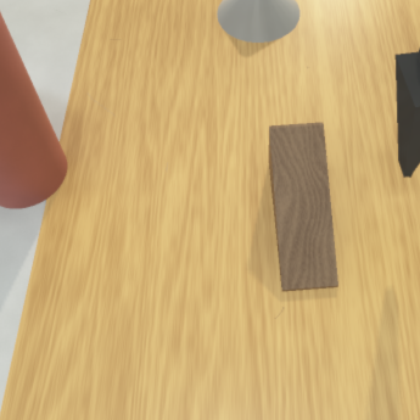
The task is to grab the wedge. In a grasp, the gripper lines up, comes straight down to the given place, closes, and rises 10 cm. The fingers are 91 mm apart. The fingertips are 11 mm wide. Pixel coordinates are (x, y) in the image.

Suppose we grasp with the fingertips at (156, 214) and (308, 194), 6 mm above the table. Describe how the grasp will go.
A finger hits the wedge on the way in.
